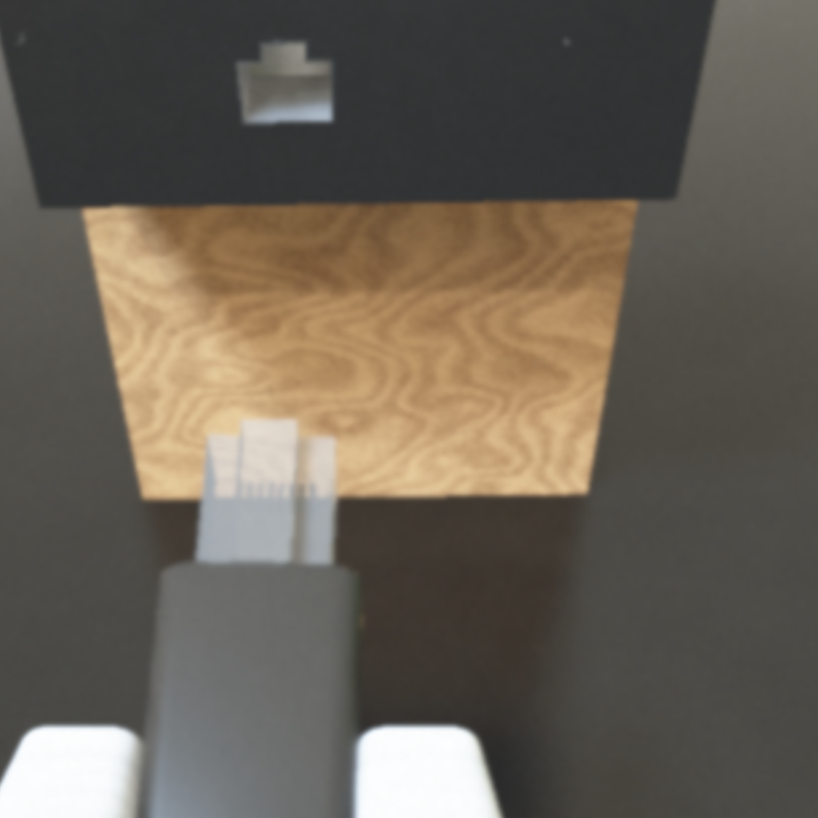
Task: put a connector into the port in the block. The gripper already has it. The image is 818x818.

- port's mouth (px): (286, 92)
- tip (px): (274, 457)
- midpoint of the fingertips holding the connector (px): (254, 784)
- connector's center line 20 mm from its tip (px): (262, 646)
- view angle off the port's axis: 21.8°
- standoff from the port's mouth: 80 mm
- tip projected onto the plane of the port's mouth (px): (302, 88)
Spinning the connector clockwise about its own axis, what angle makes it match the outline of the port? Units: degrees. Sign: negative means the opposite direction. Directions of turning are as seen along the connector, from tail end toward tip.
-0.8
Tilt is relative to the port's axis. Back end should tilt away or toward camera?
toward
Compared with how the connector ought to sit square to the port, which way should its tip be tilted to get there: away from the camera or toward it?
Away from the camera
